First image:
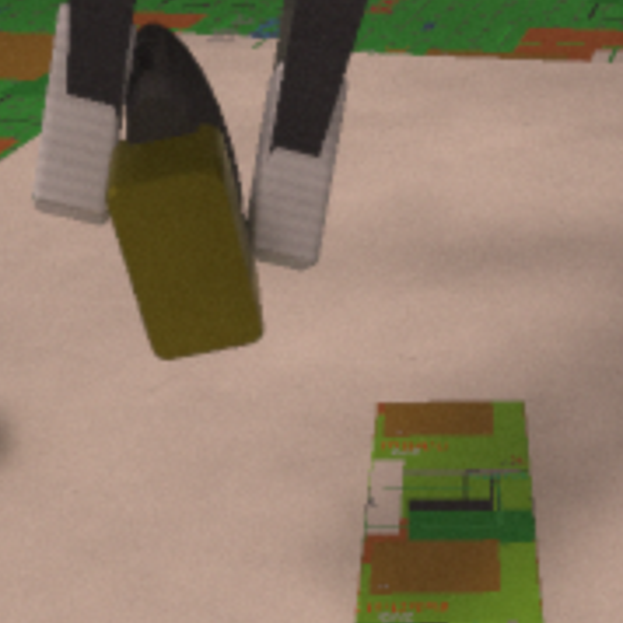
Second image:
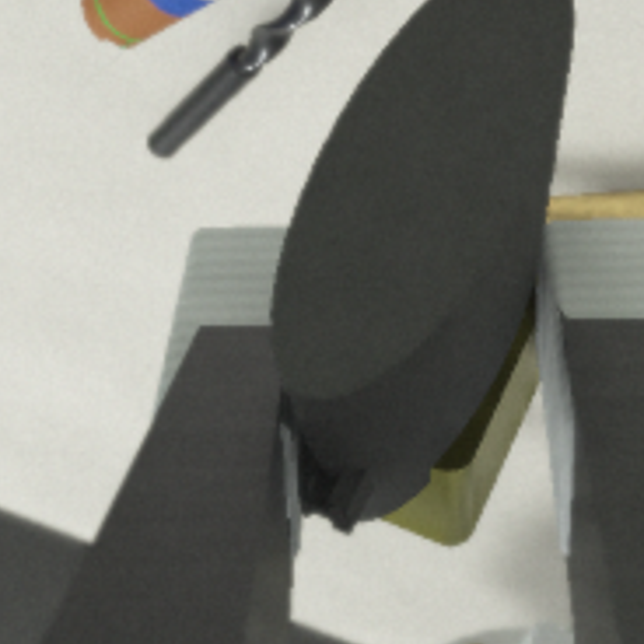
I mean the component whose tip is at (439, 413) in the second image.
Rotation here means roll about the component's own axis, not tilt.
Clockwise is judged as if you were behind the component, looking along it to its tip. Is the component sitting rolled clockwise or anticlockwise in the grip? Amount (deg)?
25 deg clockwise
